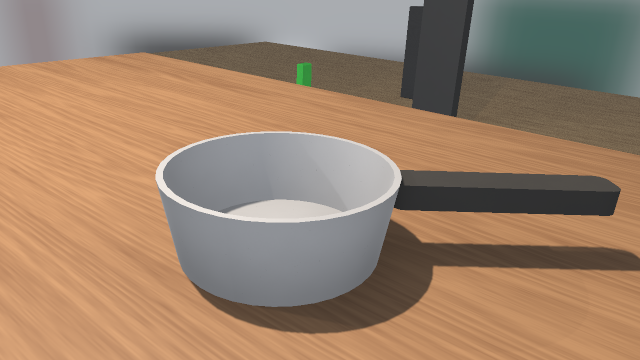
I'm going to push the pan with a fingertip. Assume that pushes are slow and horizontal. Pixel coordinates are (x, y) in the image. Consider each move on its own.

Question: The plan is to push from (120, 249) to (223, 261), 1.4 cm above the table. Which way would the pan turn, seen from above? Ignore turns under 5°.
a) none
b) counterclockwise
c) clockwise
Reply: b

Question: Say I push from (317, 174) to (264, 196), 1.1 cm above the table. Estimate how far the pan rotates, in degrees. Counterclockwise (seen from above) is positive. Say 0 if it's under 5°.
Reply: 26

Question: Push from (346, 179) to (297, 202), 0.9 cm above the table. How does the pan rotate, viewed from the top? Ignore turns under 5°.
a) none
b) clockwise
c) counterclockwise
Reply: c
